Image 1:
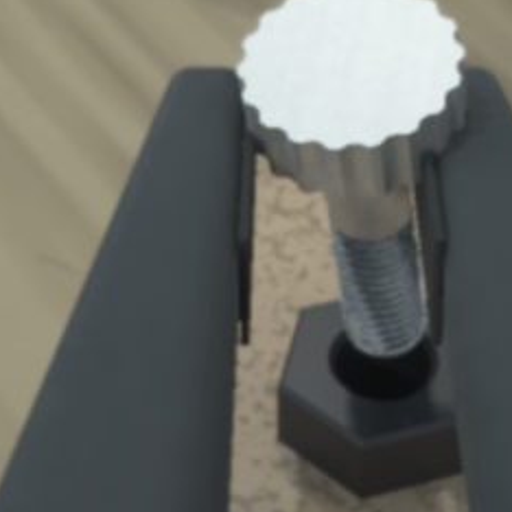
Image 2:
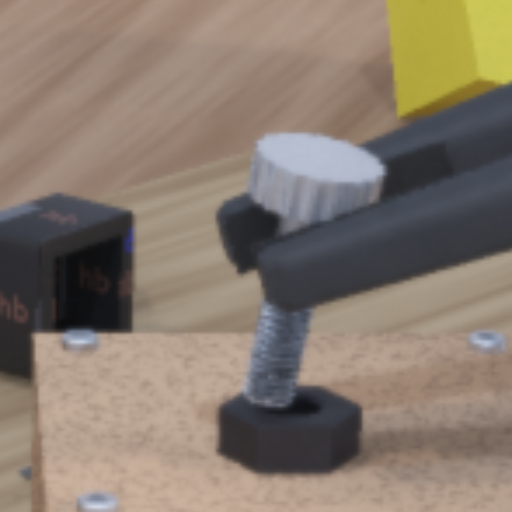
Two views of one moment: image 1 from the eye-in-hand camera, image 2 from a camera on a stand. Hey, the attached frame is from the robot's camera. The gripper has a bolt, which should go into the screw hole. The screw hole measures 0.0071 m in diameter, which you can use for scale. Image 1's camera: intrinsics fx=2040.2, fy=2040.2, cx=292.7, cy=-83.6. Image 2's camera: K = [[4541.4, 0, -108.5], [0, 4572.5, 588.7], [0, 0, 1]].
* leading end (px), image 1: [386, 323]
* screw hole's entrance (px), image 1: [383, 359]
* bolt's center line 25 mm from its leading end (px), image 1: [355, 98]
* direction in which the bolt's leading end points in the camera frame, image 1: [0.11, 0.72, 0.69]
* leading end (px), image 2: [267, 397]
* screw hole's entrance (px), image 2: [290, 404]
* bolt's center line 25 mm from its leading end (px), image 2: [313, 188]
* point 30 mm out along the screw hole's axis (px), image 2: [299, 142]
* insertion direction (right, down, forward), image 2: [0.00, 0.93, 0.36]
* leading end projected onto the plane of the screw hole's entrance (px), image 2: [267, 404]
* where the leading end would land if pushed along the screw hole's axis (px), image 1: [385, 332]
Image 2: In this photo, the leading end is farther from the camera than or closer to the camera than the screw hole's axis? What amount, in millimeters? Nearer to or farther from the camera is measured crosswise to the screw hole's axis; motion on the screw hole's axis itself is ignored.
closer, 0.5 mm
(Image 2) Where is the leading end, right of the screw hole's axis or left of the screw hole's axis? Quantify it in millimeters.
left, 2.6 mm
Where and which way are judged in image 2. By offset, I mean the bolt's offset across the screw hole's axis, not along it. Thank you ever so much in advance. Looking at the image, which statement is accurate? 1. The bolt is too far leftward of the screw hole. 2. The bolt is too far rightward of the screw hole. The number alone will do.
1
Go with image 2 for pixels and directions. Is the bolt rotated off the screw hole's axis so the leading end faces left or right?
left
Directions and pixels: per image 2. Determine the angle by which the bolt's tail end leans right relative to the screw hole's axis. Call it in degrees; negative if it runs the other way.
10
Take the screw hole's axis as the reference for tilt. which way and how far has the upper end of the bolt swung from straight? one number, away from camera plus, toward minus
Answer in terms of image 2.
-4°
